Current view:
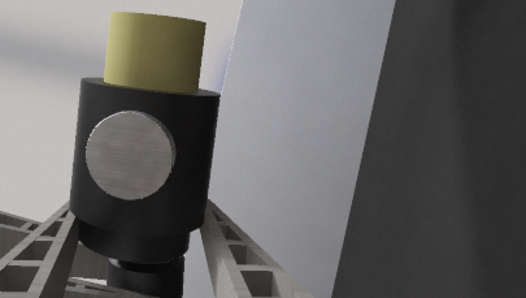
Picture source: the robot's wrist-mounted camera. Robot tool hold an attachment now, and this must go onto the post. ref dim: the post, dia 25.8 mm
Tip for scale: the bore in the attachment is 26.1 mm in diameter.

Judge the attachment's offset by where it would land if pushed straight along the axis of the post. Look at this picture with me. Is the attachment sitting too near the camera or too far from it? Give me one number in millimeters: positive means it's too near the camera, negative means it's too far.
+5.5 mm
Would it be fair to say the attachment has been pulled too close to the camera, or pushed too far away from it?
pulled
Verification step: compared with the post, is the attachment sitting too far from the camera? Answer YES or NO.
NO
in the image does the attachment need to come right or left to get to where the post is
right
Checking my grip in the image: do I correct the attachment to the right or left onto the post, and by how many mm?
Right, 4.3 mm
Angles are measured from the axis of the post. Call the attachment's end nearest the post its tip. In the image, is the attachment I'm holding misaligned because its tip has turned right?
No
